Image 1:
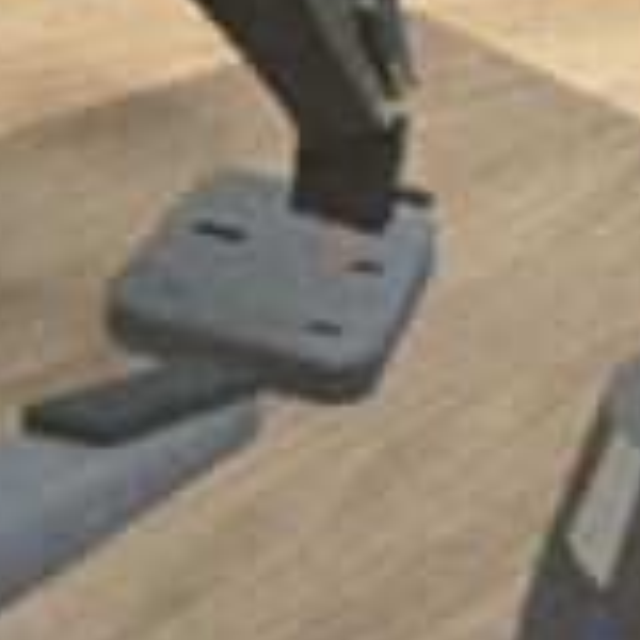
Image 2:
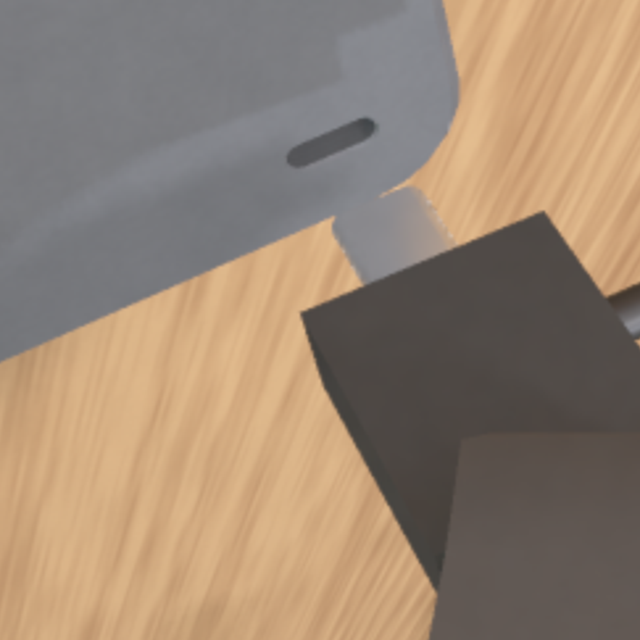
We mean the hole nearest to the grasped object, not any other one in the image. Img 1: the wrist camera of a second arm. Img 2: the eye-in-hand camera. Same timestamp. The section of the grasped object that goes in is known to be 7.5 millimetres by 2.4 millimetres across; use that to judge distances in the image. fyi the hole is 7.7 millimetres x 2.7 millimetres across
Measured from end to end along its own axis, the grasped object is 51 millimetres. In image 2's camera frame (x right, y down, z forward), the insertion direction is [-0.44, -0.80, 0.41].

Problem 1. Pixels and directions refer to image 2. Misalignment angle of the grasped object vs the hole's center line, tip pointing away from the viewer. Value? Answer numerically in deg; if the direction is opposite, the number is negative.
4
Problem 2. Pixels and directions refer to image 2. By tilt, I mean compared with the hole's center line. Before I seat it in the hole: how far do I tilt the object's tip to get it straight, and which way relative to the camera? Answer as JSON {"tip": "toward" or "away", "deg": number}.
{"tip": "toward", "deg": 4}
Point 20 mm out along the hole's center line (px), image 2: (433, 331)
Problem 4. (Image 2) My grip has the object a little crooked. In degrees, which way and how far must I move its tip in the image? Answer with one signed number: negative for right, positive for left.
-2°
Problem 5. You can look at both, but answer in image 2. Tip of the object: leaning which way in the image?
Left
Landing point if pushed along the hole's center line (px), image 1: (331, 311)
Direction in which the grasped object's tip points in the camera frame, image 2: [-0.47, -0.74, 0.48]
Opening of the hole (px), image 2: (332, 145)
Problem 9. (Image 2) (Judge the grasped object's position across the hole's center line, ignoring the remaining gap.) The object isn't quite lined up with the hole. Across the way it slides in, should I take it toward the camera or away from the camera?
away
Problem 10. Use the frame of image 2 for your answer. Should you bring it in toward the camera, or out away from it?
Out away from it
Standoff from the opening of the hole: 1.20 cm
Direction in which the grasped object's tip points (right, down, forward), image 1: [-0.10, 0.89, 0.44]
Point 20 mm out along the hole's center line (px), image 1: (328, 239)
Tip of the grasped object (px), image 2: (376, 210)
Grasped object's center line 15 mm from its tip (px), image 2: (463, 351)
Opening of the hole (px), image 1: (322, 327)
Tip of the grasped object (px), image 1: (335, 260)
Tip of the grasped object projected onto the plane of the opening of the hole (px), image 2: (315, 98)
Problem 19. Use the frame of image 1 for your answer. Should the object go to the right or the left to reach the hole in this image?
The left
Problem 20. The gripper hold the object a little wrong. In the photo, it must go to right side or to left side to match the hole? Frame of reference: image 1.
Left side
